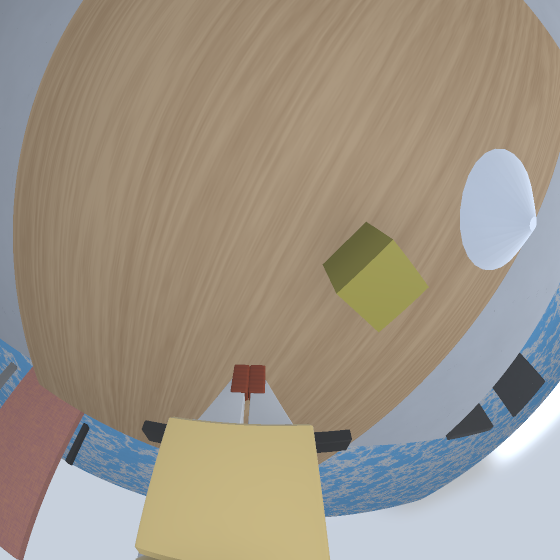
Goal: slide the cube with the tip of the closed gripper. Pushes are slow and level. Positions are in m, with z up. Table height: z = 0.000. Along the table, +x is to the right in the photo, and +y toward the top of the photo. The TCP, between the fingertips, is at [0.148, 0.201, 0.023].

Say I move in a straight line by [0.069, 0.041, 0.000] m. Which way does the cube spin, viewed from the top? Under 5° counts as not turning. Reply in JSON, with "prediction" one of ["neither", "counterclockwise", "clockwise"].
{"prediction": "counterclockwise"}

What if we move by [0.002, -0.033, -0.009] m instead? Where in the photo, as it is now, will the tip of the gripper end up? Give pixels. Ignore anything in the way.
[258, 394]

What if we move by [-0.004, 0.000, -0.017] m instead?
[246, 349]

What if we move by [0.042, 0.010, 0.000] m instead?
[330, 354]
